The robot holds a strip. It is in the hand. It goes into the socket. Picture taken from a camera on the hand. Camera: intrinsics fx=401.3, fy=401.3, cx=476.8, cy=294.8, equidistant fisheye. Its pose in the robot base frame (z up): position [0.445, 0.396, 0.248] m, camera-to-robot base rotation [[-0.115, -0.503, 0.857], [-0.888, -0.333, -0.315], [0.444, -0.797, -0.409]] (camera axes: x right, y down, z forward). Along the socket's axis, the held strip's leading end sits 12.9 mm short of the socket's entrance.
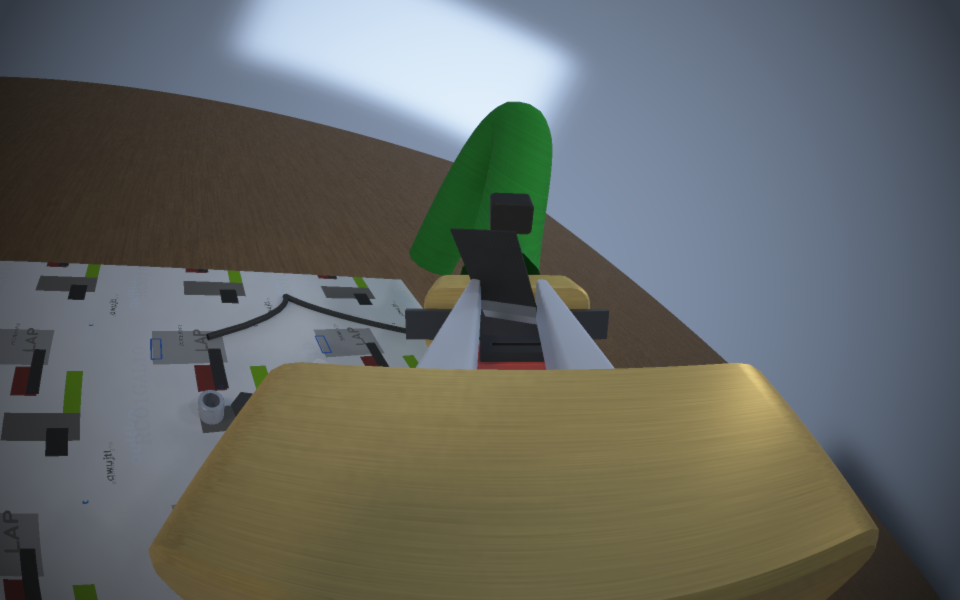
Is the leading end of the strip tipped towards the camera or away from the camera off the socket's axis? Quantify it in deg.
Away, 15 degrees

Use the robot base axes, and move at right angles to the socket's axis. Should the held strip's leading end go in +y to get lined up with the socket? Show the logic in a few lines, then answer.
Move right ≈ 4.3 mm, along [-0.23, -0.87, 0.44]
Move away from the camera ≈ 1.3 mm, along [0.97, -0.20, 0.11]
y: 4.3 × -0.87 + 1.3 × -0.2 = -4.0 mm
Final answer: No

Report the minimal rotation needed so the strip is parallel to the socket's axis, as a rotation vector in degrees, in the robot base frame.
[17, 10, -5]

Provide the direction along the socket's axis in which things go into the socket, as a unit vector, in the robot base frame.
[0.00, -0.46, -0.89]

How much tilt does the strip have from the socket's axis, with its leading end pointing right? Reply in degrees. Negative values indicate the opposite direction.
+14

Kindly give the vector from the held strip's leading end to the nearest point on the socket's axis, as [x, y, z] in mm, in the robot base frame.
[0.3, -4.0, 2.0]

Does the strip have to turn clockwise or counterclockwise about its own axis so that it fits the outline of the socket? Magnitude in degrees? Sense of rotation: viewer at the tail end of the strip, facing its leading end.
Counterclockwise, 25 degrees

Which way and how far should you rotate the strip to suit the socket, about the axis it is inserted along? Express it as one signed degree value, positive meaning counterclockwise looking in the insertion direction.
+25°

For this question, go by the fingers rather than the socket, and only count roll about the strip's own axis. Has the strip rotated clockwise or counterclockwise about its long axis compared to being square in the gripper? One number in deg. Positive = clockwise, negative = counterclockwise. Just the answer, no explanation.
+23

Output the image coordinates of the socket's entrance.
(521, 343)

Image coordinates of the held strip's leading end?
(512, 319)

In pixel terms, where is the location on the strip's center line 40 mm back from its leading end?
(485, 240)

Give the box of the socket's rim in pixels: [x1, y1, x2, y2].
[492, 342, 551, 345]

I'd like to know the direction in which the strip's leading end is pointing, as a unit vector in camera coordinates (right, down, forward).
[0.28, 0.69, 0.67]

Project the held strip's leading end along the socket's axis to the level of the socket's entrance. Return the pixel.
(511, 345)
